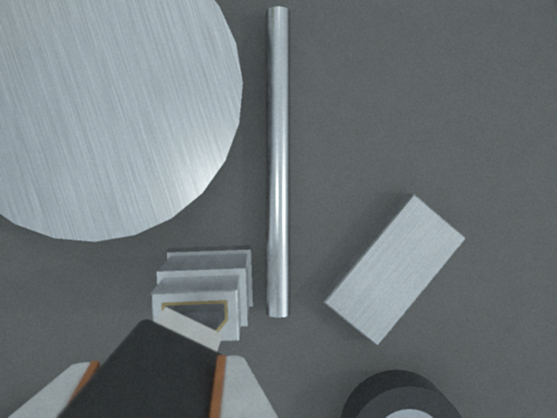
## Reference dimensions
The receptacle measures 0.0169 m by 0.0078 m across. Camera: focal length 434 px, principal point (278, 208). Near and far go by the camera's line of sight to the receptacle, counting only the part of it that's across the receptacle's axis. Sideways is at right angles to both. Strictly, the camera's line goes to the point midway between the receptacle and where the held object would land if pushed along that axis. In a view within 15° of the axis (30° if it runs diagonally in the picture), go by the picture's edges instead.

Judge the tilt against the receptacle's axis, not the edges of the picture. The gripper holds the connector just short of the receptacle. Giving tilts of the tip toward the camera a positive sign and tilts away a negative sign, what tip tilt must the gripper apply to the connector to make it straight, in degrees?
-2°
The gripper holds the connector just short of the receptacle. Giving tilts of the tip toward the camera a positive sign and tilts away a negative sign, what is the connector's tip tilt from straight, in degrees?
+2°
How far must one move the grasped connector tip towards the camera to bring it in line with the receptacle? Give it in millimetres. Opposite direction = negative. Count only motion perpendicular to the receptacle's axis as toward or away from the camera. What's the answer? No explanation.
-0.1
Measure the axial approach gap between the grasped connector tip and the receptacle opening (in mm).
11.2
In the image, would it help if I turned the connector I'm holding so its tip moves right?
No
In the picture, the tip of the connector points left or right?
right
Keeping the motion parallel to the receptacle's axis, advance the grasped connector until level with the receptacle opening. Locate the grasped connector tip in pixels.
(194, 316)
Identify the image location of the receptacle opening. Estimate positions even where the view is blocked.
(195, 317)
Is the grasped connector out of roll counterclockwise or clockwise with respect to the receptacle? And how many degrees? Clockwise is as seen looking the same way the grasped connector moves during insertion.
28° clockwise
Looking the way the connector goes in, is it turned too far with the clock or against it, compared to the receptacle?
With it
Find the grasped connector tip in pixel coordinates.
(188, 332)
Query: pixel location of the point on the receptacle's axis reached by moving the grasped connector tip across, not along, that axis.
(189, 333)
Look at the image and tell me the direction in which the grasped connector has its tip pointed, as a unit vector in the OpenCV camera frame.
[0.01, -0.12, 0.99]
